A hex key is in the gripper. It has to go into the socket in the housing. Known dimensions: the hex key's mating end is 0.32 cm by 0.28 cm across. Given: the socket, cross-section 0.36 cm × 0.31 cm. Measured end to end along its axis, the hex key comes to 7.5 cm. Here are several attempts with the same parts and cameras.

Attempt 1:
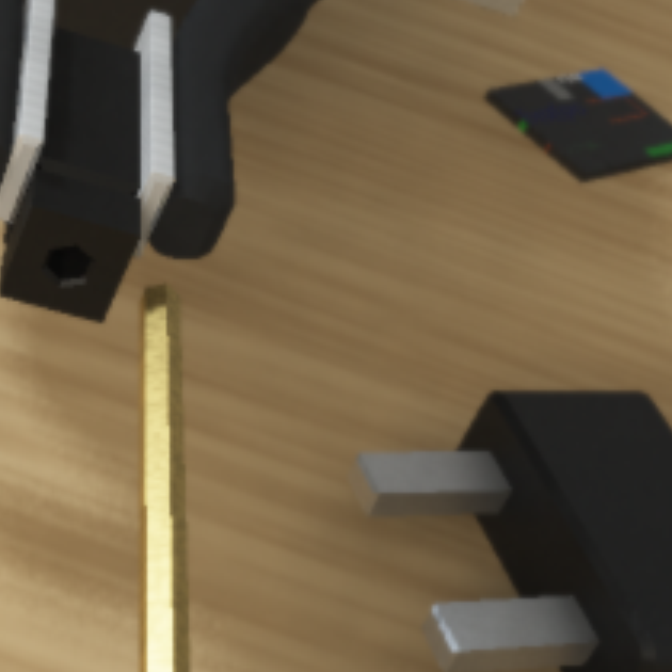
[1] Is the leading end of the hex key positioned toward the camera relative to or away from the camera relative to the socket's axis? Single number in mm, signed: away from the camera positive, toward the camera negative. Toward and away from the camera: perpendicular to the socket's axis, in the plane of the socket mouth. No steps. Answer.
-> 2.6

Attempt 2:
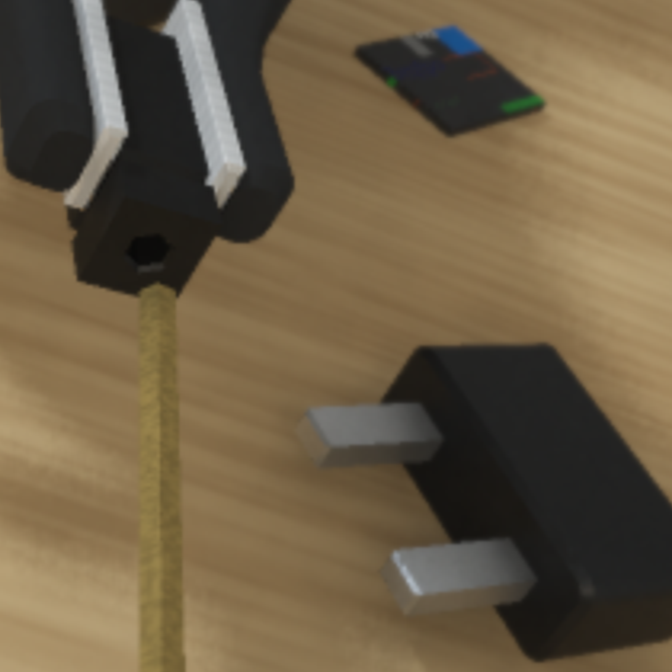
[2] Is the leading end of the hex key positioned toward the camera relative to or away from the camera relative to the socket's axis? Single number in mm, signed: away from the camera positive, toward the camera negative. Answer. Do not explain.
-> 0.1

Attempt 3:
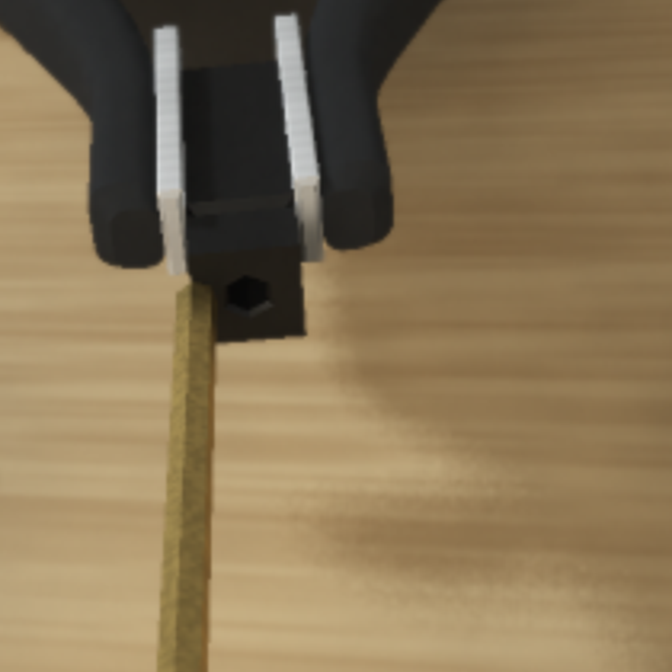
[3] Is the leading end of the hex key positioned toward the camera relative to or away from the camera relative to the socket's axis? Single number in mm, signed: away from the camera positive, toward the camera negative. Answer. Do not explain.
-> -0.5

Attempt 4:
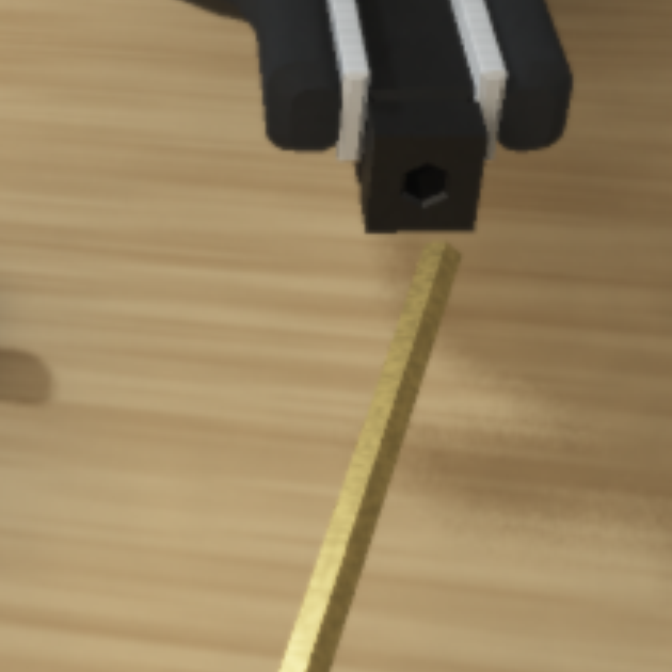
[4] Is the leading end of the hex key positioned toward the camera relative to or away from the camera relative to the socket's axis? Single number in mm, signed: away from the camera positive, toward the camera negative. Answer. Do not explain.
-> -0.1
